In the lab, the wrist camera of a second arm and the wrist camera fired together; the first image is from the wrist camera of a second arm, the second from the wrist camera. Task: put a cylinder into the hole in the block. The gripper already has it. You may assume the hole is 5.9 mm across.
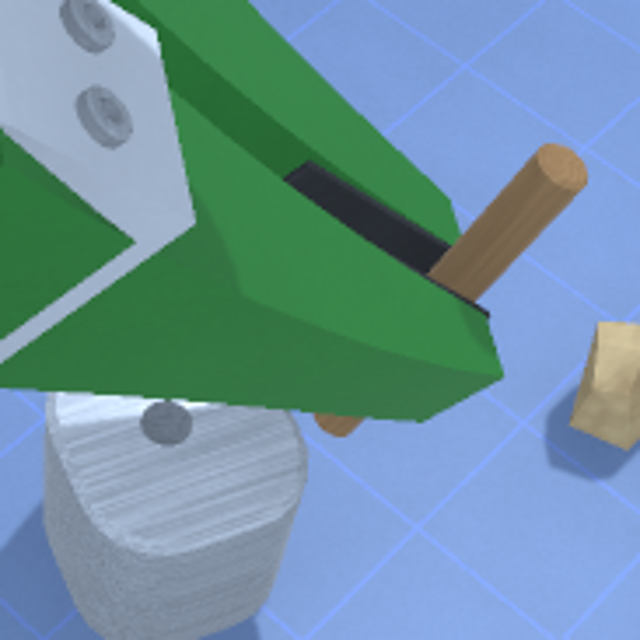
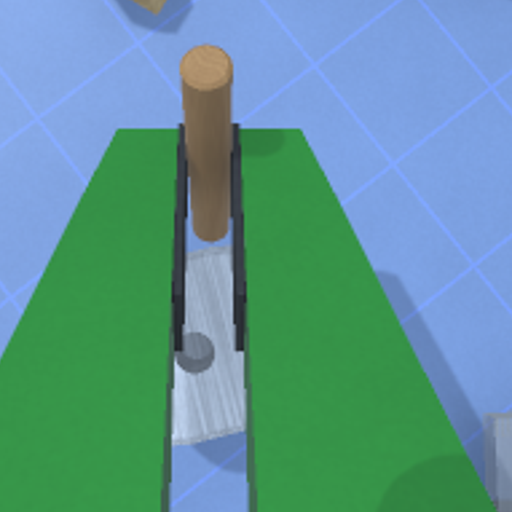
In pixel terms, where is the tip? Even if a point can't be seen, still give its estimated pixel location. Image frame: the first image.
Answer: [331, 418]
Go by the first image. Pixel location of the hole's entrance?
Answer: [166, 423]
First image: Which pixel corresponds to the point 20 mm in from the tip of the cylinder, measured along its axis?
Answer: [427, 314]
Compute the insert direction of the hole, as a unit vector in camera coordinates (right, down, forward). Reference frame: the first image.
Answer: [-0.03, 0.49, 0.87]
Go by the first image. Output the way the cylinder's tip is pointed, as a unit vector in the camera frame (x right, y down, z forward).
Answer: [-0.37, 0.50, 0.78]
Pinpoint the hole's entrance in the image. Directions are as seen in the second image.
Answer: [194, 352]
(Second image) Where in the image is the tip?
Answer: [211, 225]
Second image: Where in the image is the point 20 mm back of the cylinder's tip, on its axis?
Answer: [209, 165]
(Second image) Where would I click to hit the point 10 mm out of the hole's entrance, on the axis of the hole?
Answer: [193, 360]
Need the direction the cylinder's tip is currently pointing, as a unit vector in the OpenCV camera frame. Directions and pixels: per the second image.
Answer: [0.01, 0.43, 0.90]
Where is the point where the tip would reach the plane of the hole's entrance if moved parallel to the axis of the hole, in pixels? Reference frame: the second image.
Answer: [211, 226]
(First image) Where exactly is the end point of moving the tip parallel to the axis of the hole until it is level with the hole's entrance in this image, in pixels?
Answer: [329, 425]
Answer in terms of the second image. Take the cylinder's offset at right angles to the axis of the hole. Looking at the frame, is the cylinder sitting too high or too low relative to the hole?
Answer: Too high
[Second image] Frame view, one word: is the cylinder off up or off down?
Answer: up
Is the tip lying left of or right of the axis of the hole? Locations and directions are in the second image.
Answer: Right
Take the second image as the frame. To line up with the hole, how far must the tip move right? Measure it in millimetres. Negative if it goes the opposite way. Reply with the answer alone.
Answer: -2.3
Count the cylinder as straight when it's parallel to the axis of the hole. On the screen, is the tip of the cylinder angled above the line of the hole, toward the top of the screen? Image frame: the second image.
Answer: No
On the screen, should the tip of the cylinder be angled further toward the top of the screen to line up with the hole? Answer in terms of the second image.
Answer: Yes
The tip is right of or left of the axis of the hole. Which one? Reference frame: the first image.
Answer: Right
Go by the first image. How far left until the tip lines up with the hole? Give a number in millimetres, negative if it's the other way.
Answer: 17.7
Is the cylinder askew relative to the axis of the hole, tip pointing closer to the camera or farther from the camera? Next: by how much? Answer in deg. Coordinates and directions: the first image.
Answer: 8 degrees closer
